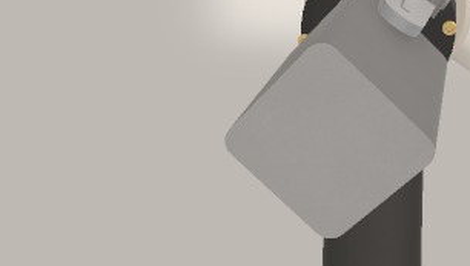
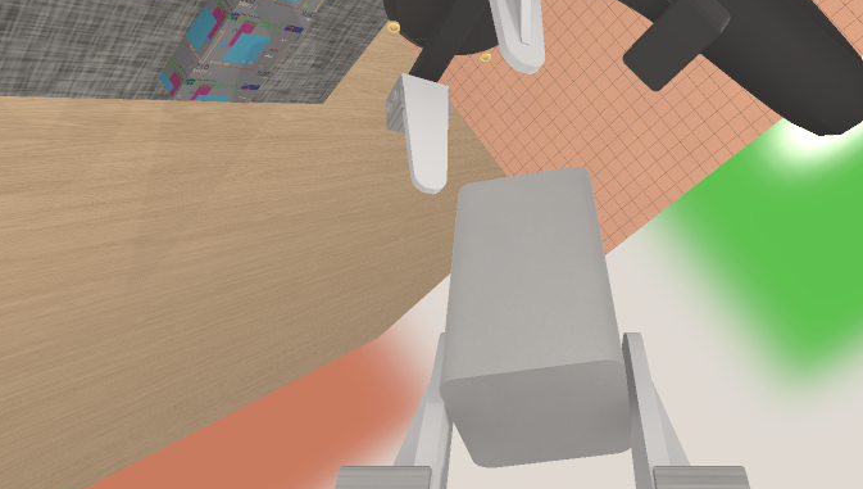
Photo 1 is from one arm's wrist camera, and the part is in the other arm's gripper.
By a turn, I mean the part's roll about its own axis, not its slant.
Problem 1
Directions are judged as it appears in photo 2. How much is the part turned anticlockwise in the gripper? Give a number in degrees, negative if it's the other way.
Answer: 9
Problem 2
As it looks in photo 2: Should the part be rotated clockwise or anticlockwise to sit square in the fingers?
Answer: clockwise
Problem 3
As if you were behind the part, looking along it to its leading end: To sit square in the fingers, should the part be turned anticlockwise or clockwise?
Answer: clockwise
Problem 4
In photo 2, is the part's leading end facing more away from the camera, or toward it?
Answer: away
